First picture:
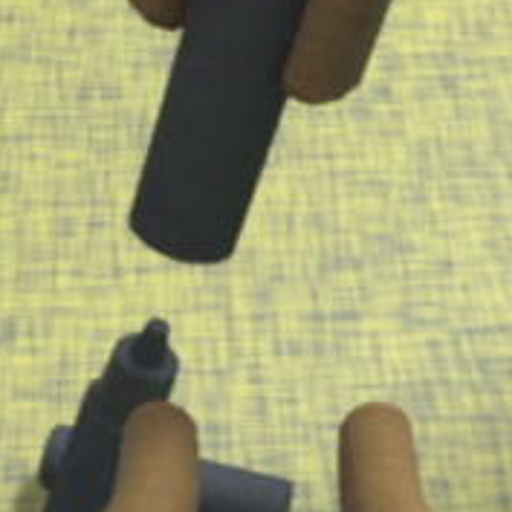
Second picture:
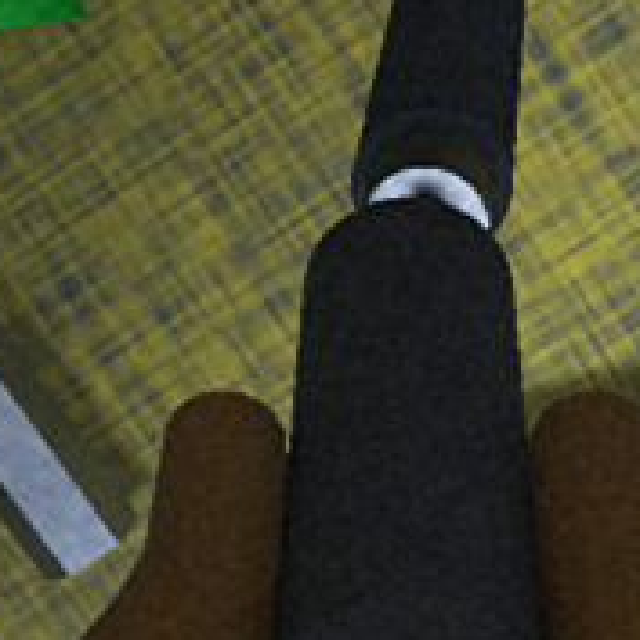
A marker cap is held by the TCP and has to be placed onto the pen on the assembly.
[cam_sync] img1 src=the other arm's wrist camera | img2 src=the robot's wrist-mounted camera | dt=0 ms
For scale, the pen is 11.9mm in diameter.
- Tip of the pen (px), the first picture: [159, 324]
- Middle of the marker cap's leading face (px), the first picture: [182, 233]
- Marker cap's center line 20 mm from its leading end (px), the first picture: [221, 109]
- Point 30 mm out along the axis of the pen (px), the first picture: [220, 164]
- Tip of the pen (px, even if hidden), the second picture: [420, 255]
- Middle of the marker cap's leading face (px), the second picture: [408, 292]
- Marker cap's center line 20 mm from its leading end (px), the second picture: [408, 414]
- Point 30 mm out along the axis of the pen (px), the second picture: [397, 406]
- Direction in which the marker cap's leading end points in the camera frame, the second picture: [0.00, -0.50, 0.87]
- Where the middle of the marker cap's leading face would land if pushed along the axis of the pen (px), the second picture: [423, 200]
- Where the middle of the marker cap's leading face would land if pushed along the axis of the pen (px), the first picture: [142, 338]
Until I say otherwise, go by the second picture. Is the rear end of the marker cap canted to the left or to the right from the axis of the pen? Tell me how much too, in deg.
4 deg right
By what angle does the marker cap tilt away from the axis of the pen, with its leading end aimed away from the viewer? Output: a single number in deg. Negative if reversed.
-2
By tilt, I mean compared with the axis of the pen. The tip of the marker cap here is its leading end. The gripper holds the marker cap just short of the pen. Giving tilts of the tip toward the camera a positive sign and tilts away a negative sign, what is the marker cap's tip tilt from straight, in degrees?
+2°
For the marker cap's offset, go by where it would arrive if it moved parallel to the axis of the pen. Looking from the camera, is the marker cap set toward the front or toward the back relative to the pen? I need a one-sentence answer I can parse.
It is set toward the front.
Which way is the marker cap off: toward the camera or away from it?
Toward the camera, 4.9 mm.
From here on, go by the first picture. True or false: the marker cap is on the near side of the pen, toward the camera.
True
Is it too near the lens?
Yes
